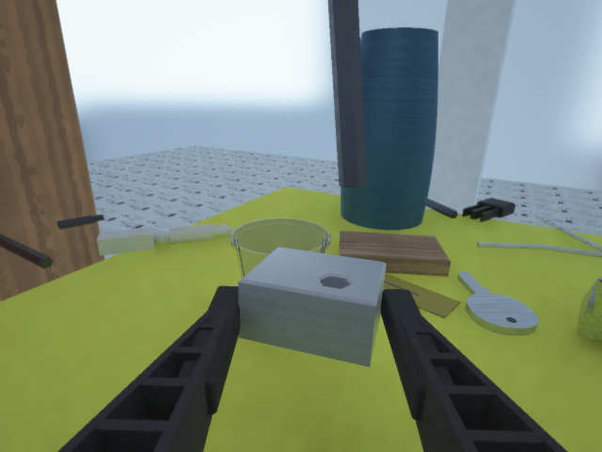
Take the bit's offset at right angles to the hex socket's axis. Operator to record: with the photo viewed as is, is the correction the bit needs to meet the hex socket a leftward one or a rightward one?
Leftward
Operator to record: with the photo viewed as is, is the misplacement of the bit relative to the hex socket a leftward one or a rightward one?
Rightward
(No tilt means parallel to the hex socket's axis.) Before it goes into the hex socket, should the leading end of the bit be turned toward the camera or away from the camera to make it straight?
away
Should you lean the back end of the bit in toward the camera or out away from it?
toward
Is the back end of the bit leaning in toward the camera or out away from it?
away
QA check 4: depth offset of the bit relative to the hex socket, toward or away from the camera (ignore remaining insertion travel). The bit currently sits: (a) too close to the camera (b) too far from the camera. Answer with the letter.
b
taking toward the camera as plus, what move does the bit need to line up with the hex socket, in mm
+9 mm
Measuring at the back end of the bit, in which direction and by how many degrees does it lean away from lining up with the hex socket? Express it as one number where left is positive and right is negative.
+7.3°
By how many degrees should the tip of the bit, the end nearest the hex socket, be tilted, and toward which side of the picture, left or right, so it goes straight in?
7.3° to the left
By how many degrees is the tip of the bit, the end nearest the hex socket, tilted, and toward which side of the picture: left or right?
7.3° to the right
